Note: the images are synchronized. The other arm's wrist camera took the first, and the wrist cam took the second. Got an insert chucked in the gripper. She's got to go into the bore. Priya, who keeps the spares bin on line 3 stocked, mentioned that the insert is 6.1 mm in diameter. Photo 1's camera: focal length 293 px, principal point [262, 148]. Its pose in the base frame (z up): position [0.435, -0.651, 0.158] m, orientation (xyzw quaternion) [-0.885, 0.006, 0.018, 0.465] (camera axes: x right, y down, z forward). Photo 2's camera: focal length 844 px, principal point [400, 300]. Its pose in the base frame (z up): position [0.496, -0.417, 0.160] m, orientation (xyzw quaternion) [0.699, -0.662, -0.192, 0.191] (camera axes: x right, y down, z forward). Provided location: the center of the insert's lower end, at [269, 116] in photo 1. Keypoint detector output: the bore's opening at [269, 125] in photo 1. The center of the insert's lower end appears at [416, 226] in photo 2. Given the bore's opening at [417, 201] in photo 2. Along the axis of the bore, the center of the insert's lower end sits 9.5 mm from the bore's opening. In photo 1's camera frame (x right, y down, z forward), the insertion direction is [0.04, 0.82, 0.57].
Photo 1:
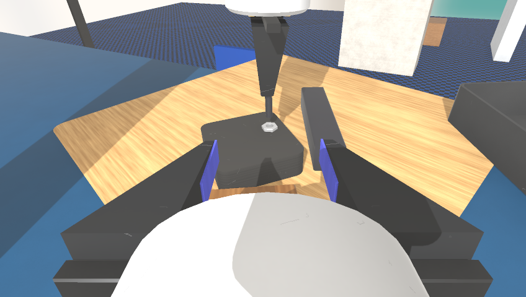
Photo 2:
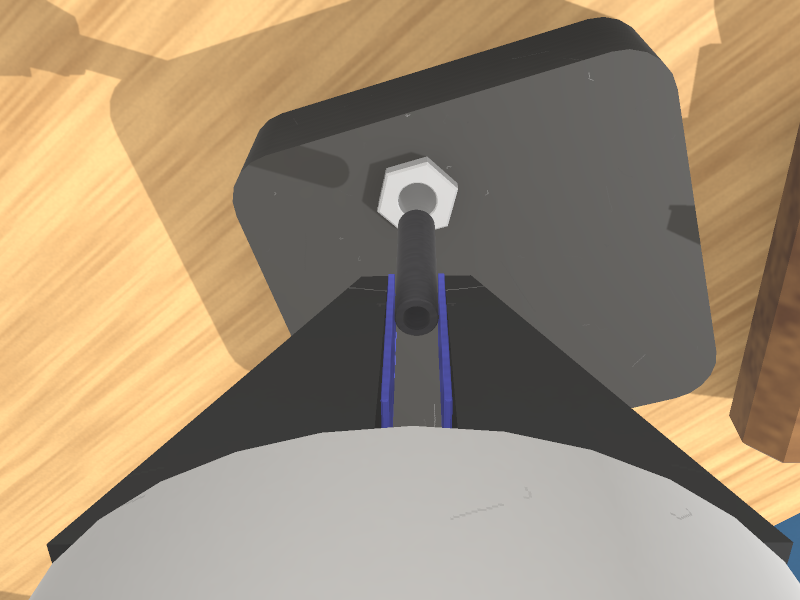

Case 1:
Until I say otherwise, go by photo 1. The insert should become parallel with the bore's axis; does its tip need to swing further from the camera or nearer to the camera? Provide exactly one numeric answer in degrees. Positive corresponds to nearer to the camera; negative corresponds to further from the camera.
0
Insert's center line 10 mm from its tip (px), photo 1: [268, 106]
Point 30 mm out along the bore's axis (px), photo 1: [268, 94]
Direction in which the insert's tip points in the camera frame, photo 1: [0.04, 0.82, 0.57]
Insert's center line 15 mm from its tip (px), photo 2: [416, 271]
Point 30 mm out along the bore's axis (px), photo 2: [417, 288]
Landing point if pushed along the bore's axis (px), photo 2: [416, 202]
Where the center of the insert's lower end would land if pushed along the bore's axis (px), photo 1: [269, 125]
